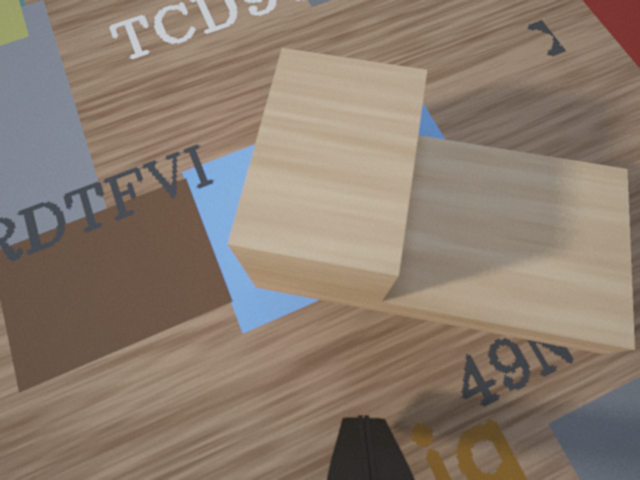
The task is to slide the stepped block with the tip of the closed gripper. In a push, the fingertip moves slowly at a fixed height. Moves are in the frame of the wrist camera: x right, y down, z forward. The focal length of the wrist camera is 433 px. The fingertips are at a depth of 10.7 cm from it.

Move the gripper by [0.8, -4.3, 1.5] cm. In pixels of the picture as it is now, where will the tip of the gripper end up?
[386, 255]

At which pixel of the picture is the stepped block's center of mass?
[398, 209]

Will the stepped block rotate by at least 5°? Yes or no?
No
